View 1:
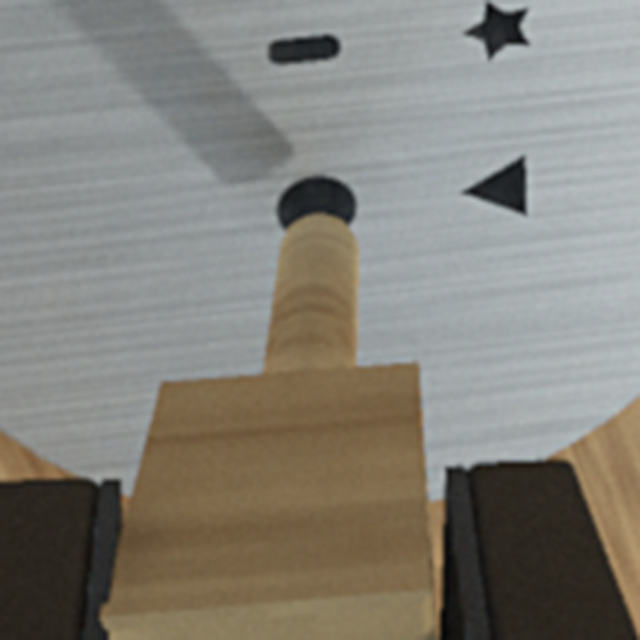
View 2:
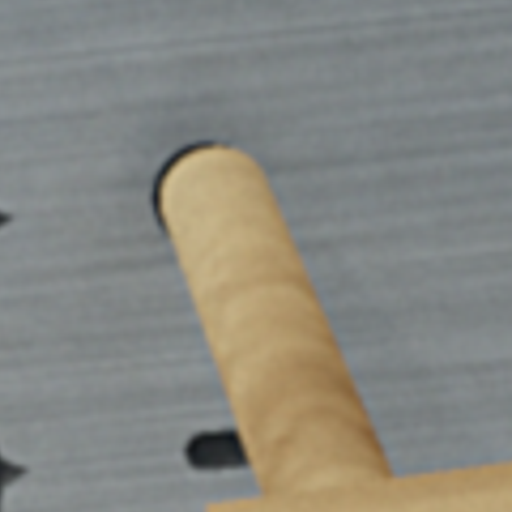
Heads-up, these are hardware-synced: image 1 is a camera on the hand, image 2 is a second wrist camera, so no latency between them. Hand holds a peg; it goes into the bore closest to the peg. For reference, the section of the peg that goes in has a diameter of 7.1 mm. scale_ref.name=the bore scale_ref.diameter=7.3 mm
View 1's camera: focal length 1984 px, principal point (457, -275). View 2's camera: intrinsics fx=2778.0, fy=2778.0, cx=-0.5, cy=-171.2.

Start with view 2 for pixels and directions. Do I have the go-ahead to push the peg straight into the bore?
Not yet. Tilt the peg's rear end 6° to the left and 19° toward the top of the picture, pivoting on its leading end. Move the peg 0.9 mm toward the bottom of the picture. Then push it straight in.
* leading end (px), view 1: (319, 254)
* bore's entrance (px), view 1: (316, 208)
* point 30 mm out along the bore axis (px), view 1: (342, 458)
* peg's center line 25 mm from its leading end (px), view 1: (309, 372)
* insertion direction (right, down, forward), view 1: [-0.13, -0.41, 0.90]
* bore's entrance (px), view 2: (206, 197)
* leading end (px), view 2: (214, 196)
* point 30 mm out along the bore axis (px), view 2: (252, 285)
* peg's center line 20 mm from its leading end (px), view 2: (279, 361)
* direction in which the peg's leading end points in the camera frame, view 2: [-0.12, -0.36, 0.93]
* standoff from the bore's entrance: 5.1 mm
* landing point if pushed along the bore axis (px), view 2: (207, 183)
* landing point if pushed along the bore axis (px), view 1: (315, 217)
